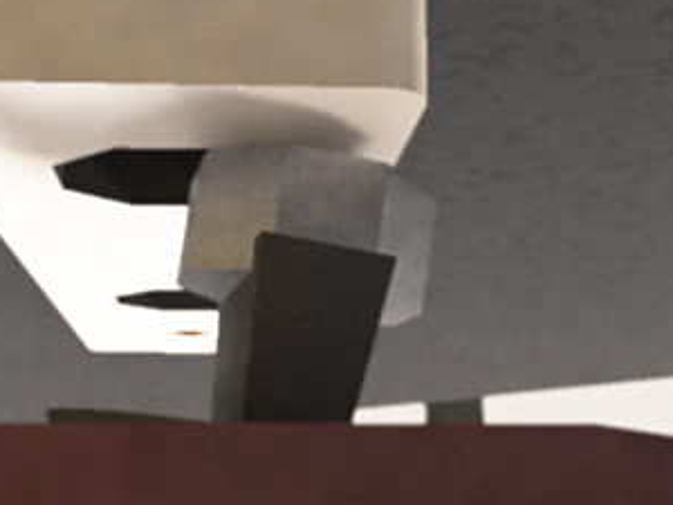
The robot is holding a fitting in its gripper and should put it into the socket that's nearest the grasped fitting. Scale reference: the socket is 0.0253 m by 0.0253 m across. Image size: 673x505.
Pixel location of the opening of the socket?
(169, 179)
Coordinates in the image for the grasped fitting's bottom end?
(313, 181)
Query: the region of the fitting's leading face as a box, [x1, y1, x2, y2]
[201, 143, 427, 213]
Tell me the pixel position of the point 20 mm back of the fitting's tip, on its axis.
(284, 366)
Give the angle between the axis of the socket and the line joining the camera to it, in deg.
75 degrees
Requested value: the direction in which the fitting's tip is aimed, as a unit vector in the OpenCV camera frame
[0.15, -0.98, 0.12]
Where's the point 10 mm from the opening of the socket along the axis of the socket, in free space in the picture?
(168, 266)
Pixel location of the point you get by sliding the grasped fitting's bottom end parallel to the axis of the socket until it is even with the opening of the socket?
(313, 157)
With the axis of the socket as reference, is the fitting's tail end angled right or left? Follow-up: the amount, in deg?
left, 9 degrees
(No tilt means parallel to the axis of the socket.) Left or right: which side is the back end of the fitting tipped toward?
Left
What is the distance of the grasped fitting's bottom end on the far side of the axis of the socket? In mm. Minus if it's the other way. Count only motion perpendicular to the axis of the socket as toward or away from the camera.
-9.7
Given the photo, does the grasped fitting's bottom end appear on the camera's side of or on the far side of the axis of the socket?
camera's side
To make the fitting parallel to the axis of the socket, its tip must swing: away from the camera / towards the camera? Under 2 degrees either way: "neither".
neither
